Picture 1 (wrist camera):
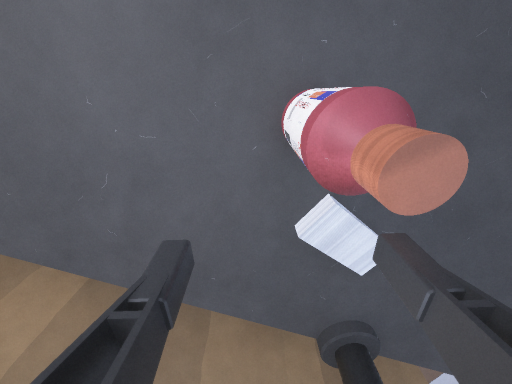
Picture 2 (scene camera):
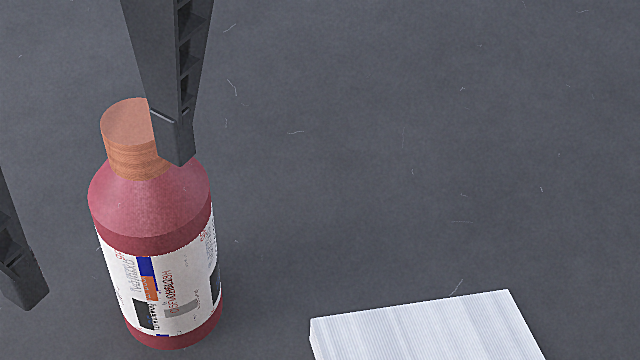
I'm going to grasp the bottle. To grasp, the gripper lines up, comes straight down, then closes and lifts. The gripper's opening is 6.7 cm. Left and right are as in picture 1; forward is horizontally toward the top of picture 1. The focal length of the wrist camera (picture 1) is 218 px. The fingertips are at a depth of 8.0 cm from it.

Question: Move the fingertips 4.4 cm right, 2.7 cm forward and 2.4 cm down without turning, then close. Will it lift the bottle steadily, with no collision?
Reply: Yes
